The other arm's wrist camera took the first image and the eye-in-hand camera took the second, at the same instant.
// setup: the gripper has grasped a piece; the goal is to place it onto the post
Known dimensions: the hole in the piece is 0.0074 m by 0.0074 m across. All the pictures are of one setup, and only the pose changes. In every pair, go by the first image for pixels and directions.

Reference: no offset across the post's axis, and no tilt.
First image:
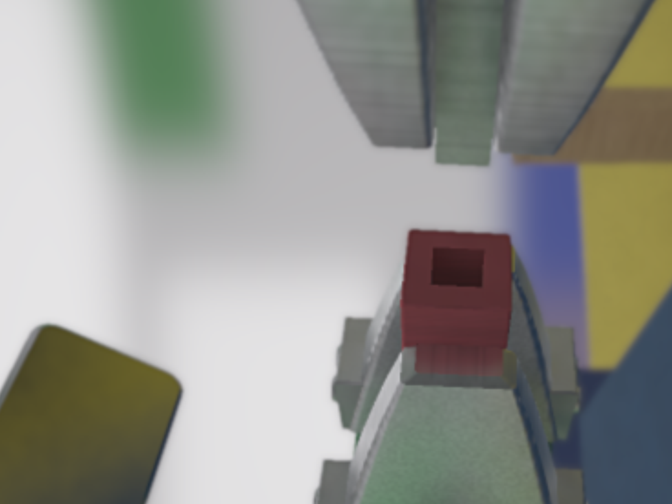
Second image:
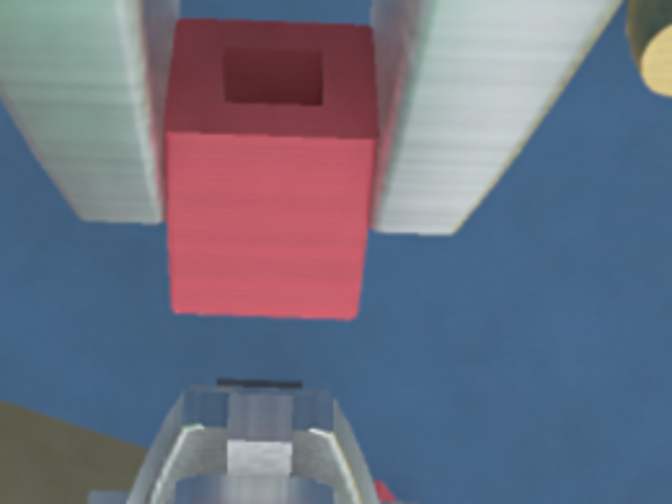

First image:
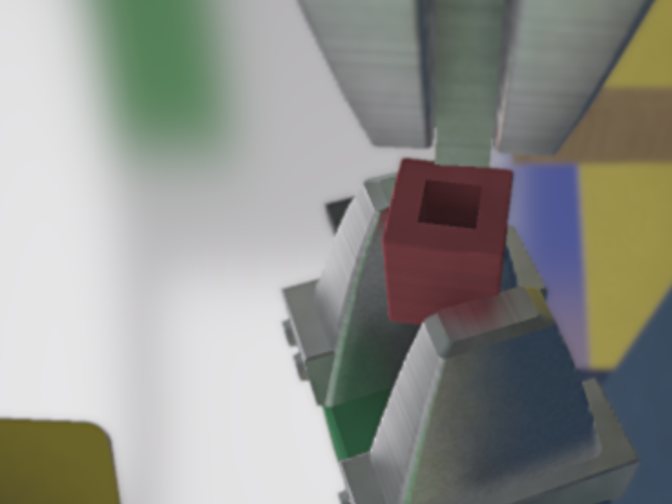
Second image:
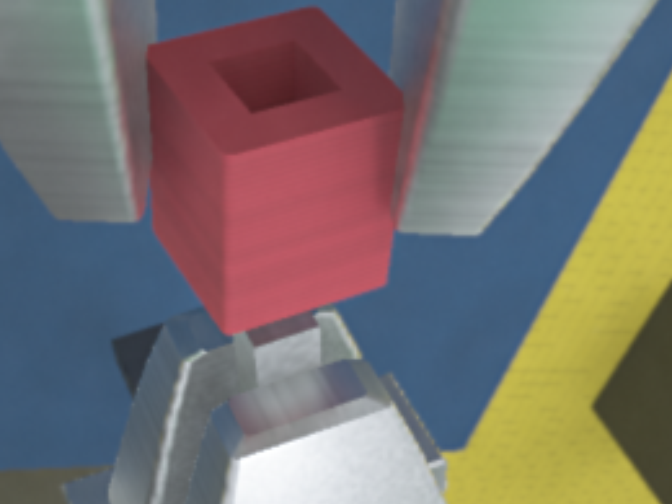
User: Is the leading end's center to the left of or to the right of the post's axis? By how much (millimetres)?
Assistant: Left, 1.3 mm
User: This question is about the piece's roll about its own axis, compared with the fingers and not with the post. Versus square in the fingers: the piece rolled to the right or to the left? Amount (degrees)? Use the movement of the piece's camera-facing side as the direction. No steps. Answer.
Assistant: Left, 28°
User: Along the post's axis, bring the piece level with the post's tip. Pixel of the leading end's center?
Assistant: (452, 151)

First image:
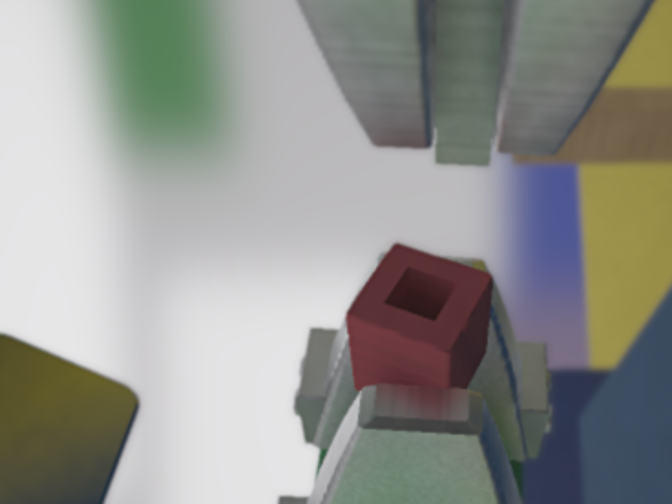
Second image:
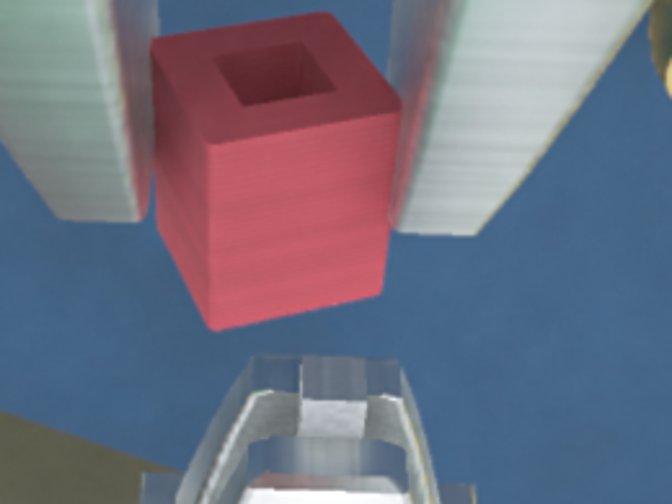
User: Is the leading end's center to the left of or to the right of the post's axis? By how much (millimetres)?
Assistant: Left, 5.0 mm
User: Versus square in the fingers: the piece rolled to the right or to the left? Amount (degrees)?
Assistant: Left, 22°
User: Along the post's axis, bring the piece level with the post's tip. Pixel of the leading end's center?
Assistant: (419, 186)

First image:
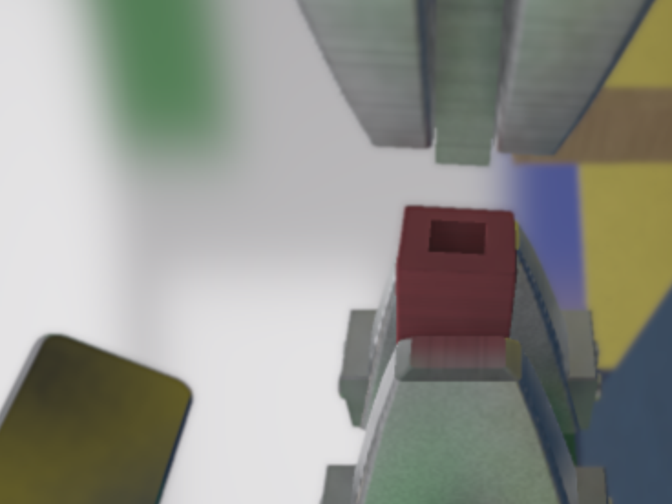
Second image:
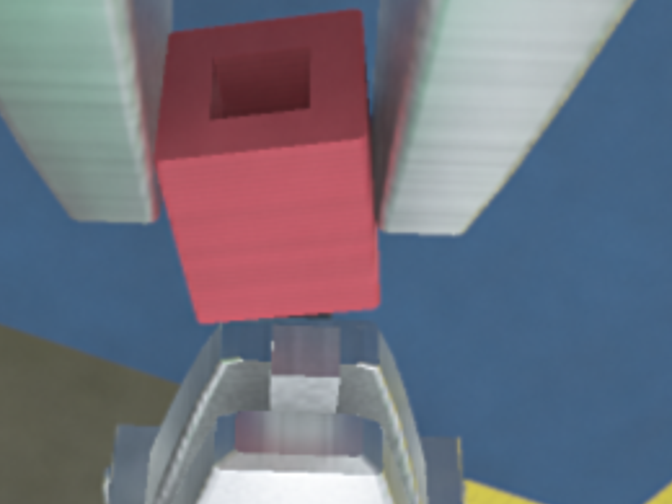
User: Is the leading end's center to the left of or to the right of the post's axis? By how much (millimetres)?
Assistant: Left, 0.2 mm
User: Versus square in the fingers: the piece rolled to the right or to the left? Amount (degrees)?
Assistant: 0°
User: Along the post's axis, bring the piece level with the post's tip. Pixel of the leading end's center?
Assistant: (461, 159)
